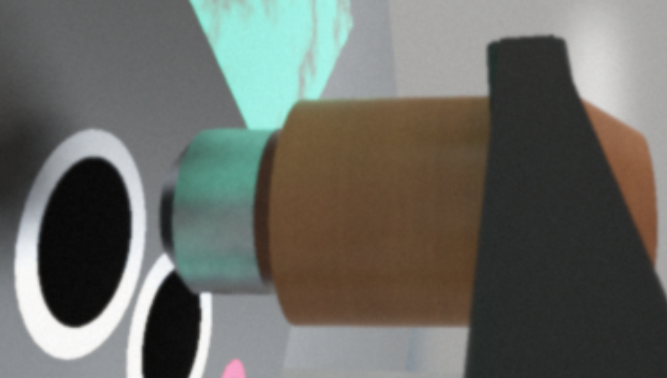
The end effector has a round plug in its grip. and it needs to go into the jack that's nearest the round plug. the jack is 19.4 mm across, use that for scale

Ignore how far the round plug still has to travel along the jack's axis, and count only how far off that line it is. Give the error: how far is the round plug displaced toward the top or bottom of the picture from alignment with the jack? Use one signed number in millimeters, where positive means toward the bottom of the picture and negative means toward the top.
-4 mm
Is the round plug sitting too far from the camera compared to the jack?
Yes
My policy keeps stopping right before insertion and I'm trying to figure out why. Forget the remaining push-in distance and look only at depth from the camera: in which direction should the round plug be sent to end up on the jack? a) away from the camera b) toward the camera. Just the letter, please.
b
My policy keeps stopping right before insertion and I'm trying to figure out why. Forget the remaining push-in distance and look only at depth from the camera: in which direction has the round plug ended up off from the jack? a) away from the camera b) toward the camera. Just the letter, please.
a
